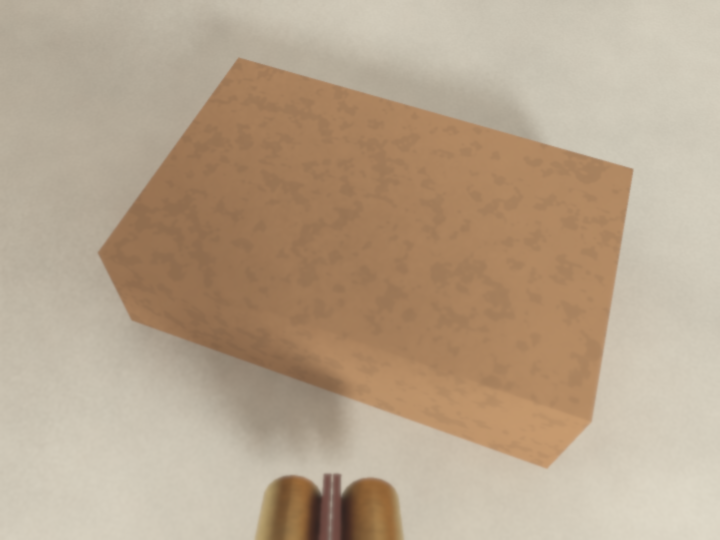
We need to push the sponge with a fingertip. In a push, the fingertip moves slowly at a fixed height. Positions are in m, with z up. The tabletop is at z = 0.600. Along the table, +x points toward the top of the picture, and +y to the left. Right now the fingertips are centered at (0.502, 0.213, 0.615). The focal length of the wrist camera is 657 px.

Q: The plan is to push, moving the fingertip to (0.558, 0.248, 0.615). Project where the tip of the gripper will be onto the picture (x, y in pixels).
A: (171, 231)

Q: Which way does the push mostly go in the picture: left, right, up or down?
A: up

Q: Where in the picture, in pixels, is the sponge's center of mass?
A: (379, 245)

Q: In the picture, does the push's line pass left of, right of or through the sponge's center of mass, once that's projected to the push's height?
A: Left of it

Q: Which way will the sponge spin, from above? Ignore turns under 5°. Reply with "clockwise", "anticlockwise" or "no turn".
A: clockwise

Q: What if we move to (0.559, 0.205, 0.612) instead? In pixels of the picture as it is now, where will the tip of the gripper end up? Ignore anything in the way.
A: (373, 240)
